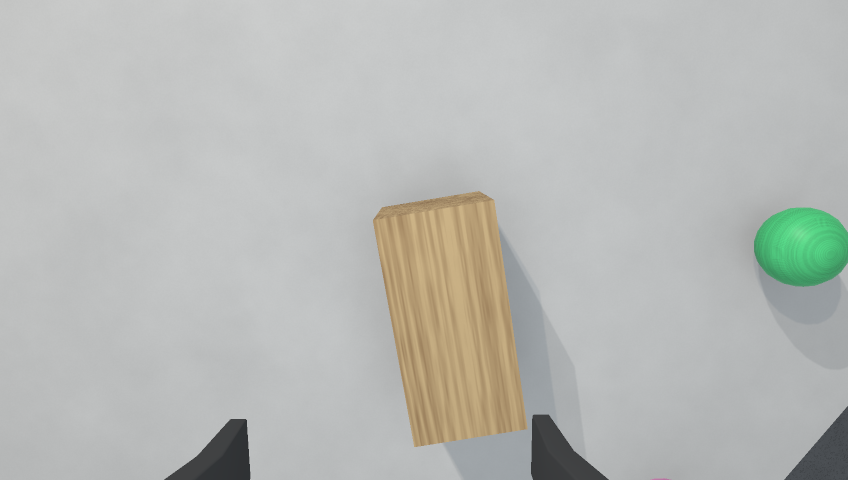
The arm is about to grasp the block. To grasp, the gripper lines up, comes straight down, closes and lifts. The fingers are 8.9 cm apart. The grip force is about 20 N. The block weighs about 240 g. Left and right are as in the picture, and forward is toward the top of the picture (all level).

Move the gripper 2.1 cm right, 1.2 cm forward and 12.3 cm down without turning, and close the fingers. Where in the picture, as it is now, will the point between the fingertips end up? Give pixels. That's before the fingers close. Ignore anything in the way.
(441, 303)

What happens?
It's held firmly, and lifts cleanly.

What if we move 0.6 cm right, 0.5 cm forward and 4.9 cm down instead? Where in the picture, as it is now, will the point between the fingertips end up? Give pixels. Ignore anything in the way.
(412, 369)
